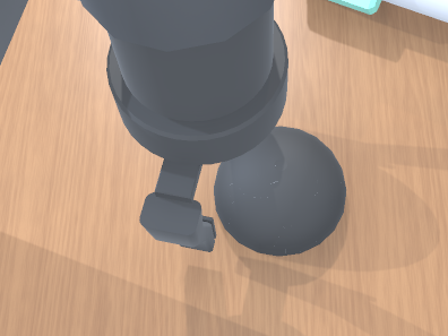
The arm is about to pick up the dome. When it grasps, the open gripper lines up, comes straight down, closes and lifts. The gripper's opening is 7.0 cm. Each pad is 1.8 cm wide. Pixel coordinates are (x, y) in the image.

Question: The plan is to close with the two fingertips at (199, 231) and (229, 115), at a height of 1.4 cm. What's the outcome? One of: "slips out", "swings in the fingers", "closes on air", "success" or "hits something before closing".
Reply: slips out
